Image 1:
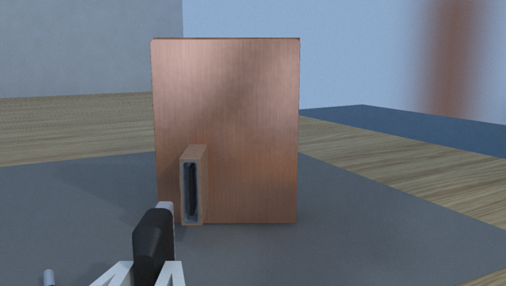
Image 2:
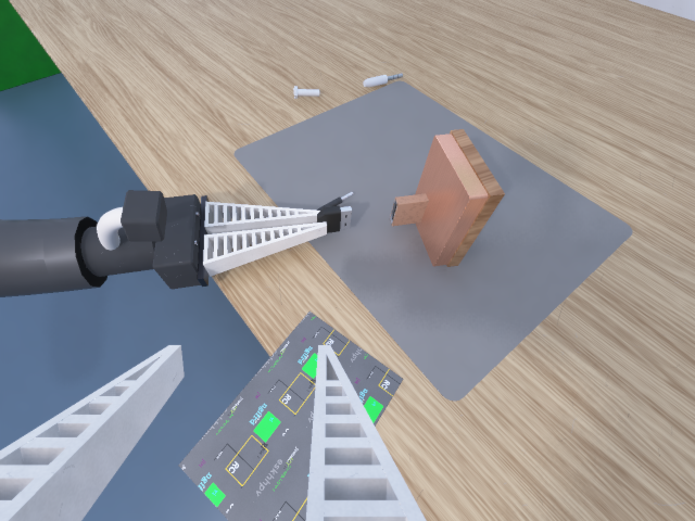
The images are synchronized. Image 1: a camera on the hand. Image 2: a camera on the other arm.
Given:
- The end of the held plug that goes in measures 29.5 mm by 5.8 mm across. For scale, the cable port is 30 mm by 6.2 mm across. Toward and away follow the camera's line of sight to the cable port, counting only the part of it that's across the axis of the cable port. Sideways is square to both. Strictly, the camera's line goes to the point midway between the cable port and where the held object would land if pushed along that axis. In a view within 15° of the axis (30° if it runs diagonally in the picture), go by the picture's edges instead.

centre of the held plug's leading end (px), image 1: (167, 238)
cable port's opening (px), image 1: (190, 192)
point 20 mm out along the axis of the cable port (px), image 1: (183, 207)
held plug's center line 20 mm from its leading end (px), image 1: (155, 264)
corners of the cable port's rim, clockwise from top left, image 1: (182, 162), (196, 162), (198, 222), (185, 222)
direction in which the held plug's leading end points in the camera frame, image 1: [0.00, -0.21, 0.98]
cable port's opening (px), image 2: (393, 212)
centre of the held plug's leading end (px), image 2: (350, 217)
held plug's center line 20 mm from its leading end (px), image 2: (330, 220)
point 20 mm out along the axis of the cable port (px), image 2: (374, 214)
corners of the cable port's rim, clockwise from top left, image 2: (395, 199), (397, 204), (391, 223), (390, 219)
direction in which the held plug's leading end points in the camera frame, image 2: [0.98, -0.14, 0.11]
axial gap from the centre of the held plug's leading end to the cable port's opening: 43.7 mm
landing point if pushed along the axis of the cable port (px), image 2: (392, 212)
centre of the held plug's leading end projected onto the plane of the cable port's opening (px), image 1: (185, 199)
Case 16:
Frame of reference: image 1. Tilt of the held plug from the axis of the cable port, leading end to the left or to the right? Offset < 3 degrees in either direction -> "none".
none
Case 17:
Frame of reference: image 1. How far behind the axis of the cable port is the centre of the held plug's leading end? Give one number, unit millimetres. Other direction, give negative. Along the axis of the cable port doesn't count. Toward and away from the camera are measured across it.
3.9
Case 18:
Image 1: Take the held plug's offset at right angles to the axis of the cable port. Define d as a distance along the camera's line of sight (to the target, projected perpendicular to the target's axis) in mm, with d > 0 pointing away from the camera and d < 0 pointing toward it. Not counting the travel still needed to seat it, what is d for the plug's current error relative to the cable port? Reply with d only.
3.9
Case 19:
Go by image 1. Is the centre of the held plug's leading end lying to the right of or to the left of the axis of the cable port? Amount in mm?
1.1 mm left
